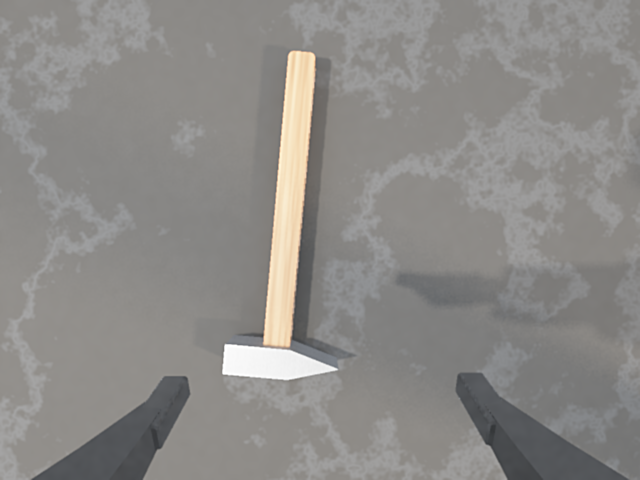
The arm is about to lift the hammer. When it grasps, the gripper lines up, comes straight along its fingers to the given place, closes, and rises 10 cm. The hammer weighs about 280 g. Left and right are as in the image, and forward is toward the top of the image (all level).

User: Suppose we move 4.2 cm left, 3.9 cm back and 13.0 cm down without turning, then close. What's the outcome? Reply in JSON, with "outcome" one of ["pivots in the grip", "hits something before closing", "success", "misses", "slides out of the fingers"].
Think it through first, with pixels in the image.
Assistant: Open fingertips: [207, 351] and [327, 350]
Their height above the table: 0.6 cm
Way in: a finger hits the hammer at [337, 369].
Answer: {"outcome": "hits something before closing"}

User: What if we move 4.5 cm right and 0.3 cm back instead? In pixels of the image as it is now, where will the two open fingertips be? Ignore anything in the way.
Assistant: [317, 394] and [584, 390]

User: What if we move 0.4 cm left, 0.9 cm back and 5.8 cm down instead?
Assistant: [228, 348] and [400, 346]

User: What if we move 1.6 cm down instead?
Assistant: [206, 365] and [438, 363]
